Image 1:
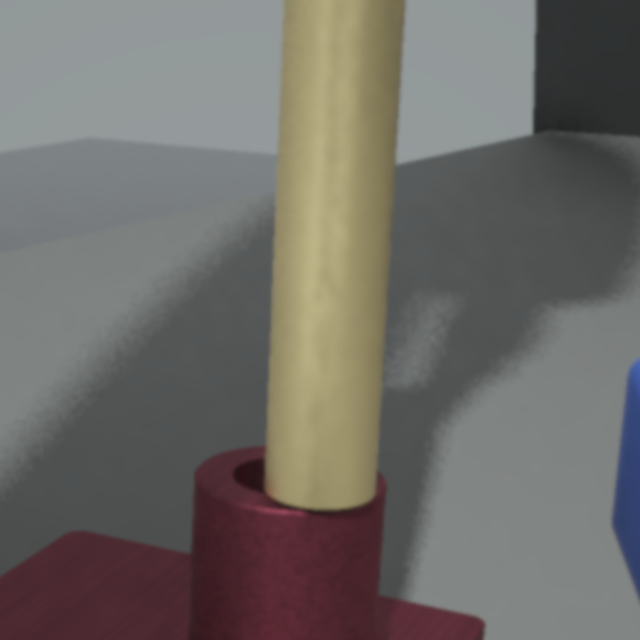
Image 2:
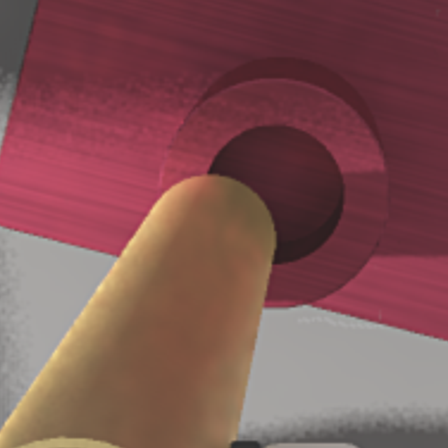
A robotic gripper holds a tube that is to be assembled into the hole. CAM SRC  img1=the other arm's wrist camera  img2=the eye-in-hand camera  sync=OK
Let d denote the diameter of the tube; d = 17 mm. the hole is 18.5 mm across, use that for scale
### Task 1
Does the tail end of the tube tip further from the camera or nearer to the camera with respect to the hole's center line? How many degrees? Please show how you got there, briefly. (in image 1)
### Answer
If it were straight, the tube would be seen about 69° from end-on
It's seen about 69° from end-on
Its tail end leans 69 - 69 = 0°
So: 0°

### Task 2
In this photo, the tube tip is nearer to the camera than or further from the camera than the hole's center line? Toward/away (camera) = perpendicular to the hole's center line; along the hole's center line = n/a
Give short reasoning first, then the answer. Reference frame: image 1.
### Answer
Leading end at (319, 488), hole at (290, 476)
Gap along the axis ≈ 1.5 mm
Pushed straight in, it lands at (319, 498)
Its miss has a component of 20.0 px nearer to the camera
Scale that way ≈ 2.25 px/mm
Offset = 20.0 / 2.25 = 8.9 mm
So: Nearer

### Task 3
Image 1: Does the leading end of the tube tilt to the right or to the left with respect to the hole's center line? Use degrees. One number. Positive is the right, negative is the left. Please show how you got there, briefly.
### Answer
Leading end at (319, 488)
50 mm back along its center line: (336, 163)
If it were straight, that would be at (340, 163)
The difference has a component of 3.7 px to the left
At about 6.96 px/mm, that's 3.7 / 6.96 = 0.5 mm
Its tail end leans asin(0.5 / 50) = 1° that way, so its leading end points to the right
So: 1
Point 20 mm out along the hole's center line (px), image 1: (297, 355)
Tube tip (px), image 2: (210, 239)
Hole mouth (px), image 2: (274, 194)
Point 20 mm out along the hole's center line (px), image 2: (269, 218)
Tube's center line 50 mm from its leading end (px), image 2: (178, 314)
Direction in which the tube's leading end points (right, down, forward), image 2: [0.01, -0.05, 1.00]
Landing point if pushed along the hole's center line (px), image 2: (211, 237)
